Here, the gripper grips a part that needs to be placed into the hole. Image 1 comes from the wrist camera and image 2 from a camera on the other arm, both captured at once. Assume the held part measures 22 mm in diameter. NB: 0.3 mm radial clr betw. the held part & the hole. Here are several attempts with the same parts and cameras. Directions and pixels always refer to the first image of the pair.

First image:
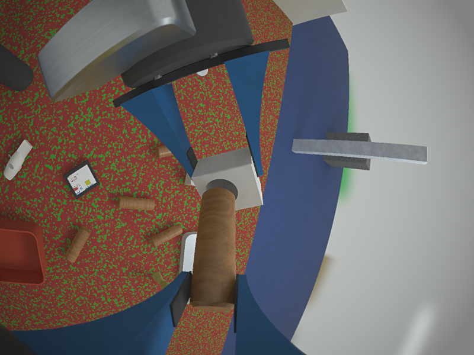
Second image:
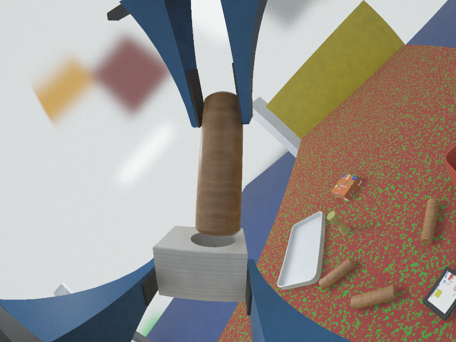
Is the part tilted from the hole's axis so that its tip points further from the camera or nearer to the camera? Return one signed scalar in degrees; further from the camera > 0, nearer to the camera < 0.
-10
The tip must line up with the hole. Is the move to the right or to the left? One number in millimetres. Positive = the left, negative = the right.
-1.2
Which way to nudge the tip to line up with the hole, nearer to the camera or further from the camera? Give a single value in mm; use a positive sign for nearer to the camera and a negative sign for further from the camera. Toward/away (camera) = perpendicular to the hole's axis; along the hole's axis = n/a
+1.6
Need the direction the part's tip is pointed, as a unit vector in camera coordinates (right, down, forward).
[-0.01, -0.68, 0.74]

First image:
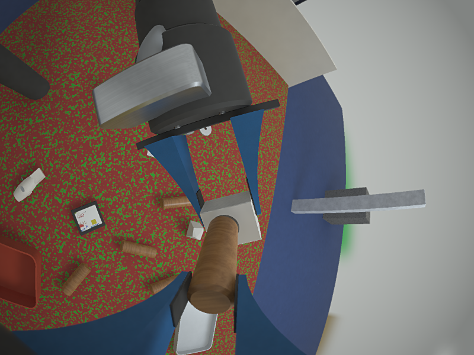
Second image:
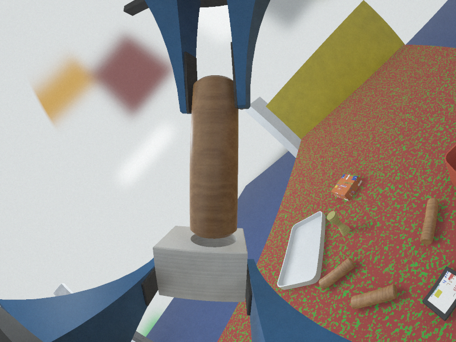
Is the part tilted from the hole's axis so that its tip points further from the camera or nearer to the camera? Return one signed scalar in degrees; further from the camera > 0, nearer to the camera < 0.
0
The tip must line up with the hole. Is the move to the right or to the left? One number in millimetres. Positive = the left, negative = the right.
-1.0
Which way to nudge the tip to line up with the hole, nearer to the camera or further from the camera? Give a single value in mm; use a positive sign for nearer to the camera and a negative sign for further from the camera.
-1.8
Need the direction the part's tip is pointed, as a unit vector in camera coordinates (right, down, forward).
[0.02, -0.24, 0.97]
